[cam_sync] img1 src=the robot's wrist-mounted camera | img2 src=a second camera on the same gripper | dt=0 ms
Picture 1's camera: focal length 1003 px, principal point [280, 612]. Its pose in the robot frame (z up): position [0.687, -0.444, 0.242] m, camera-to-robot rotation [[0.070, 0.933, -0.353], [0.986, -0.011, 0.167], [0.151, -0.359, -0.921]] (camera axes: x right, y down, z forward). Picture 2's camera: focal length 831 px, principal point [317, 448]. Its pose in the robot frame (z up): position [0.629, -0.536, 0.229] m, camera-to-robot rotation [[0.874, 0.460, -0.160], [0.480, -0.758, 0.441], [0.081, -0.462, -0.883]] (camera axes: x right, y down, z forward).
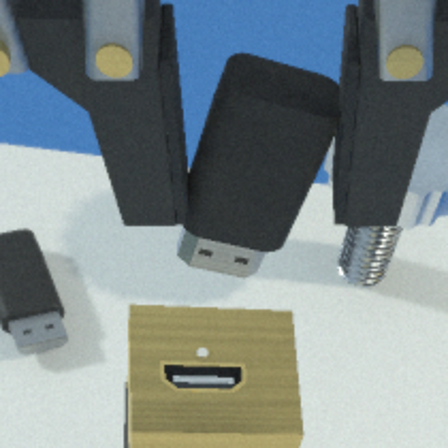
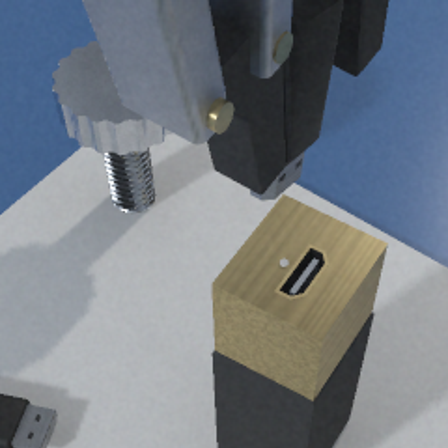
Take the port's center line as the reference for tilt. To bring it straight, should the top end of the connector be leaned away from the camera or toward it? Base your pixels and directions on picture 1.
Lean it 2 degrees toward the camera.

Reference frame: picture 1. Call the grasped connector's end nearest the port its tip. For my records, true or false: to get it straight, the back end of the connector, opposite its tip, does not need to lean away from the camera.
True

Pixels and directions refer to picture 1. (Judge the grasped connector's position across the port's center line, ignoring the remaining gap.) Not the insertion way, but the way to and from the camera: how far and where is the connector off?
8.4 mm too far from the camera

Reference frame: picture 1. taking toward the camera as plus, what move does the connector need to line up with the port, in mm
+8.4 mm

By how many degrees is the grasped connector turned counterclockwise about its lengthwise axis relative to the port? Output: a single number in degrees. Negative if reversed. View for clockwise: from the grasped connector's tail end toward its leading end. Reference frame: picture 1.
-3

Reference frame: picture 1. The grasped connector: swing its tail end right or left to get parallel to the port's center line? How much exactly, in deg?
left, 10°

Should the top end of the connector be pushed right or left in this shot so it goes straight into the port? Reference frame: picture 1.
Left.

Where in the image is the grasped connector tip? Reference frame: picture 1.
[217, 262]

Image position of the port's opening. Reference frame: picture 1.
[203, 377]

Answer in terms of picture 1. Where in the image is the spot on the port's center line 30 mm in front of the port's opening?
[219, 268]

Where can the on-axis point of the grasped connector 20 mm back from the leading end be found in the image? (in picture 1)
[251, 175]

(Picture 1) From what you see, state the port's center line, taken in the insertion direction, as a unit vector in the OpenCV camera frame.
[-0.15, 0.36, 0.92]

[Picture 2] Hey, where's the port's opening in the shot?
[304, 273]

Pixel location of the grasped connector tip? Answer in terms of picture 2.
[278, 184]

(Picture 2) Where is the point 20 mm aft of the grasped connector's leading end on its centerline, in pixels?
[291, 92]

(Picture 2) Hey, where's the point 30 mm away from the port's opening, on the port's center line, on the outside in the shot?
[315, 171]

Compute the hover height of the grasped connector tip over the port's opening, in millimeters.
21.5 mm

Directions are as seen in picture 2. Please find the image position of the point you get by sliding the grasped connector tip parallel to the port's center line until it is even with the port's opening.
[274, 255]

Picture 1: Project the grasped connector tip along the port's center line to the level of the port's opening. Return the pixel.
[206, 340]

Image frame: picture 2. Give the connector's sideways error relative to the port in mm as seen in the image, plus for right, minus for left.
-7.1 mm

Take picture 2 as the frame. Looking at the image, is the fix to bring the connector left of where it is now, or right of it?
The fix is to bring it right.
